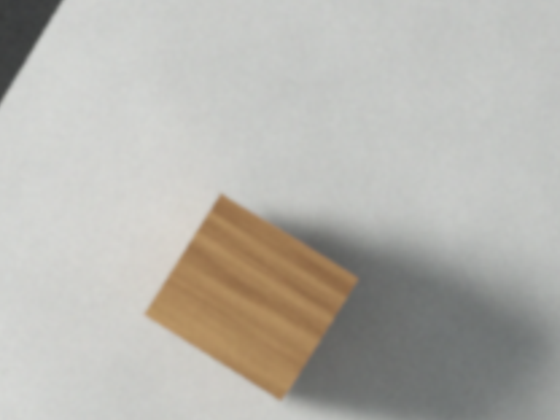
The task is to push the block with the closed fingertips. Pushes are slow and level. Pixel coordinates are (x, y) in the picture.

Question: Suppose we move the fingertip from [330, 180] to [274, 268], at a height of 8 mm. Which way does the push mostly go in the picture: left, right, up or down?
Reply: down

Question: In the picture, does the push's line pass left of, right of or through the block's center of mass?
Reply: Through it

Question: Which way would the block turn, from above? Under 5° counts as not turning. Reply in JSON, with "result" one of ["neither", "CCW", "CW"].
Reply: {"result": "neither"}
